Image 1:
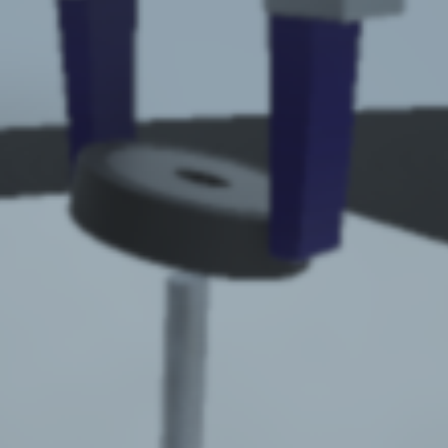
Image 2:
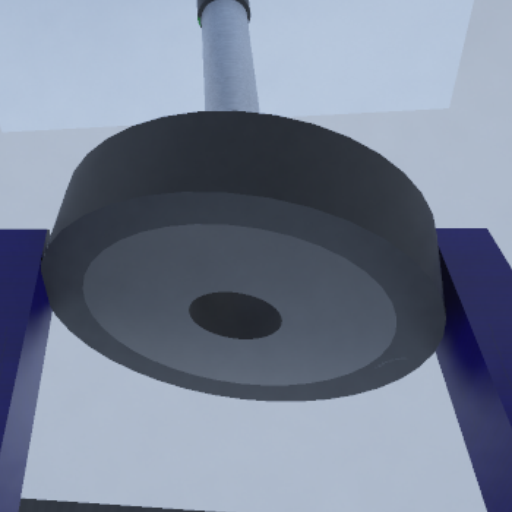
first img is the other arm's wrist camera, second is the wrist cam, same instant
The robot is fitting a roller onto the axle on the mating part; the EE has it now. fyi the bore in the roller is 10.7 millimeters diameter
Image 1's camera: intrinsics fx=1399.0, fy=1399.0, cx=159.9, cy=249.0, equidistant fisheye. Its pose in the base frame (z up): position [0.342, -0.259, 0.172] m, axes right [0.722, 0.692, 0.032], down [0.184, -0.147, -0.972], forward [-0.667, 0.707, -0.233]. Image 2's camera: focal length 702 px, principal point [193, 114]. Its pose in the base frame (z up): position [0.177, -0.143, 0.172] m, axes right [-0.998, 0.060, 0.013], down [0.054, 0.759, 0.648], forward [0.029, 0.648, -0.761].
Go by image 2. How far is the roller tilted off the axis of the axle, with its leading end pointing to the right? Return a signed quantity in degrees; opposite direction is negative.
+10

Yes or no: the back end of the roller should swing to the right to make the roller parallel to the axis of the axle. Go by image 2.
yes

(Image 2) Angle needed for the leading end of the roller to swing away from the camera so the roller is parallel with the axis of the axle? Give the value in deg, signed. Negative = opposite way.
+5

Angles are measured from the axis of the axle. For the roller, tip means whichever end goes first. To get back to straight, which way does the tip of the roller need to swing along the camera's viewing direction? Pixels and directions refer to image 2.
Away from the camera
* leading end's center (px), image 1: [188, 237]
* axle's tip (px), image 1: [187, 278]
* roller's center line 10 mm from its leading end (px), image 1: [200, 185]
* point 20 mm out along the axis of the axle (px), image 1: [191, 171]
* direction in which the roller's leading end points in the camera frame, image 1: [-0.21, 0.94, 0.28]
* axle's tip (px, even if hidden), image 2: [239, 189]
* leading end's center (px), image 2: [244, 234]
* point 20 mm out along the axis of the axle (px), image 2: [250, 319]
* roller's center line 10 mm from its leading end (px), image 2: [236, 305]
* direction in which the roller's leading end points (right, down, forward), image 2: [0.15, -0.71, 0.69]
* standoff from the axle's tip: 7.6 mm
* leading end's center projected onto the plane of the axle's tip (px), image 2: [240, 190]
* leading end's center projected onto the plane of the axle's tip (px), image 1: [187, 277]
